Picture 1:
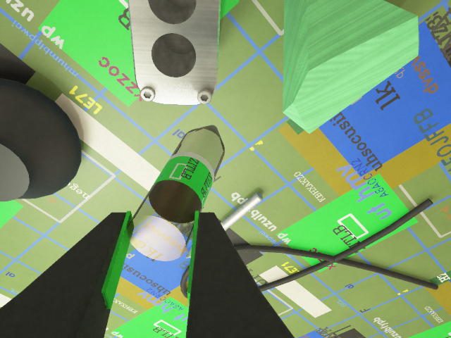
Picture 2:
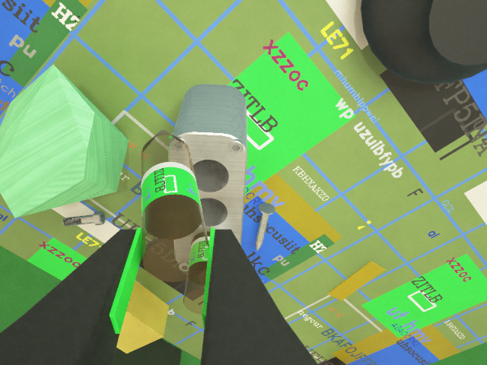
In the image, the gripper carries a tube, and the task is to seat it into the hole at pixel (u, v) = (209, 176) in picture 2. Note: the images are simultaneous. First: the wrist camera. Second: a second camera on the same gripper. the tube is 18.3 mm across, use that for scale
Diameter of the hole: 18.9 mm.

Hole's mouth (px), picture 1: (173,56)
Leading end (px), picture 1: (212,129)
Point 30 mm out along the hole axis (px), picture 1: (164,84)
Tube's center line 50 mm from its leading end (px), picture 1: (176,199)
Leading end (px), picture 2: (163,134)
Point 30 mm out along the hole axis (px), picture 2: (203,217)
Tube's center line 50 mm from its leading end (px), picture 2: (172,214)
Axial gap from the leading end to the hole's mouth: 11.9 mm
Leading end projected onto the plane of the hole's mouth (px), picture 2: (168,121)
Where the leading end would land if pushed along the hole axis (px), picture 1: (213,117)

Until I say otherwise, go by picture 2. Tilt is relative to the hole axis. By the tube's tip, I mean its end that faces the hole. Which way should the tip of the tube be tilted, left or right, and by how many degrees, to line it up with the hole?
Right, 12.2 degrees

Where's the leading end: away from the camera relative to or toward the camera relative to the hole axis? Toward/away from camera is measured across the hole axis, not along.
Toward

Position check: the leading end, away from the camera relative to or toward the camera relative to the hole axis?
Toward

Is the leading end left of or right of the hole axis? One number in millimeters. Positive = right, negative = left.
-23.1

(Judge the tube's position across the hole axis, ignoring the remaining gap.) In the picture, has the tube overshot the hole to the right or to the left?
It has overshot to the left.

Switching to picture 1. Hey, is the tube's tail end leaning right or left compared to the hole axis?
Left

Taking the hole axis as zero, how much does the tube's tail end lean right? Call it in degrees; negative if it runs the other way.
-12.3

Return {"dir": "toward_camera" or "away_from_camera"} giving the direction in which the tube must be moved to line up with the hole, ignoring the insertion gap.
{"dir": "toward_camera"}

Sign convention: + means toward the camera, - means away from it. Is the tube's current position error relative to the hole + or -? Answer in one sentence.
The error is -.
